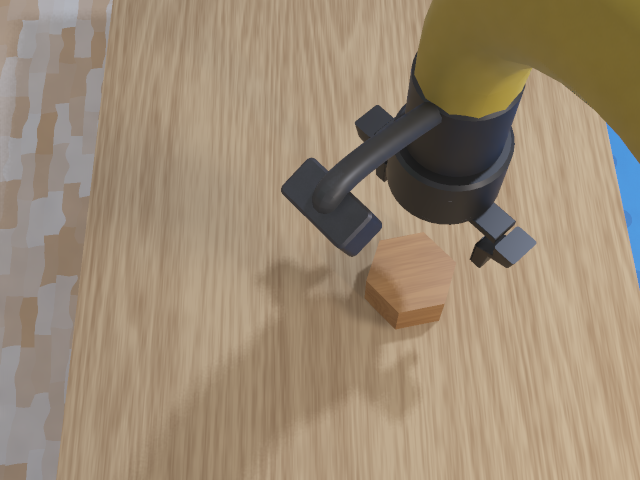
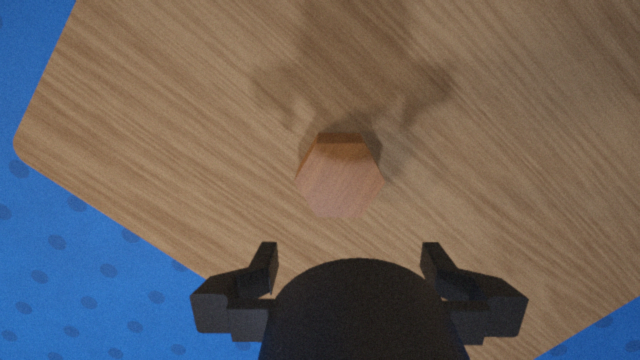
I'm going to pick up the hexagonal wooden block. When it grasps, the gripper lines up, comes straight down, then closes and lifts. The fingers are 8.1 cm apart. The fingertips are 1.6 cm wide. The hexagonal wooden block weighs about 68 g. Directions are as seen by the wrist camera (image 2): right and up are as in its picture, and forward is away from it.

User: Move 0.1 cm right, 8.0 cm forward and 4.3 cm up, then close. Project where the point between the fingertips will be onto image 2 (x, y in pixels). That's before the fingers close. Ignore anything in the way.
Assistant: (340, 178)

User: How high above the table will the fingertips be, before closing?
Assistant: 1.3 cm

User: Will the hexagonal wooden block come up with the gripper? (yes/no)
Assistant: yes
